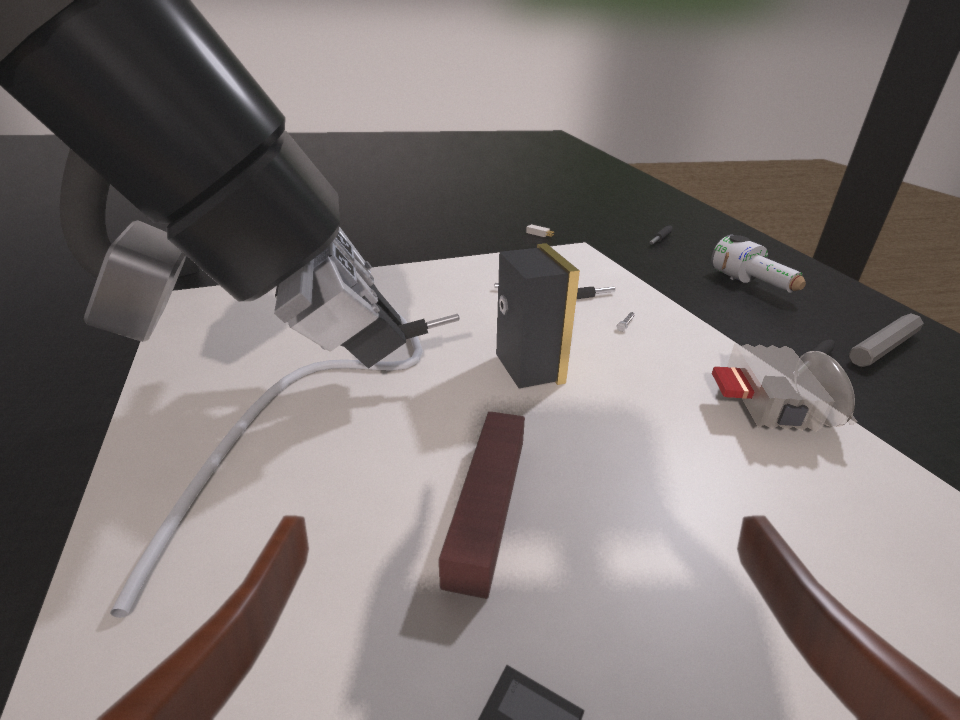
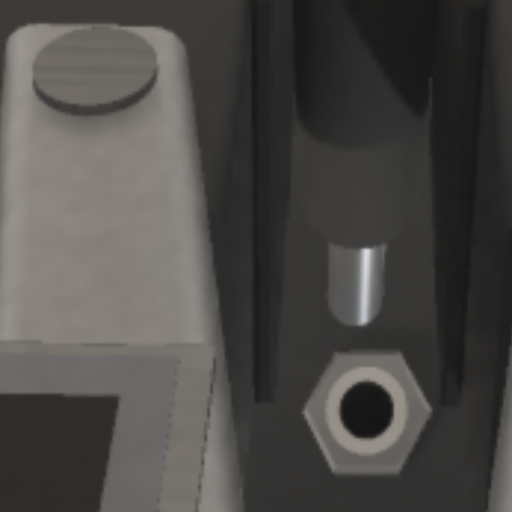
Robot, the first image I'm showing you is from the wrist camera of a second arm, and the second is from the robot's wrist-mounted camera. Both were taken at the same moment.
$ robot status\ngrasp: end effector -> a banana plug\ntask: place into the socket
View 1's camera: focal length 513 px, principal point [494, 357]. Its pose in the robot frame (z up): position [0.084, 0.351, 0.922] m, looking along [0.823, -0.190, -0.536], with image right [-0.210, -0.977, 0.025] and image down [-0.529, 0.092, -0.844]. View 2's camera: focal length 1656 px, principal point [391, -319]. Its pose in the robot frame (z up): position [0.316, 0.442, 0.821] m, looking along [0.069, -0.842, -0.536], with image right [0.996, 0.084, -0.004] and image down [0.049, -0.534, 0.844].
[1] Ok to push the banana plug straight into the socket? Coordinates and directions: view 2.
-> Not yet. Swing the banana plug's back end 4.2° left and 10.5° toward the bottom of the picture, pivoting on its tip. Shift the banana plug 3.7 mm toward the bottom of the picture. Then push it straight in.
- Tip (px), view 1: [459, 316]
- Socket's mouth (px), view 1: [502, 305]
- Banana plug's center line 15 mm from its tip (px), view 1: [431, 324]
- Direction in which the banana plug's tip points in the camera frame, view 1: [0.95, -0.27, 0.13]
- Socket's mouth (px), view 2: [366, 410]
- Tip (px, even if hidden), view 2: [354, 301]
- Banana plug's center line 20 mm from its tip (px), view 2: [359, 176]
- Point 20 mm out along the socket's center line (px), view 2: [351, 365]
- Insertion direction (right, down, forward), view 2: [0.04, 0.54, 0.84]
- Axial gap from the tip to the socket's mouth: 24.0 mm
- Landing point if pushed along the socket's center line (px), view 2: [372, 363]
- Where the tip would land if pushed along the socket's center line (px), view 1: [501, 310]
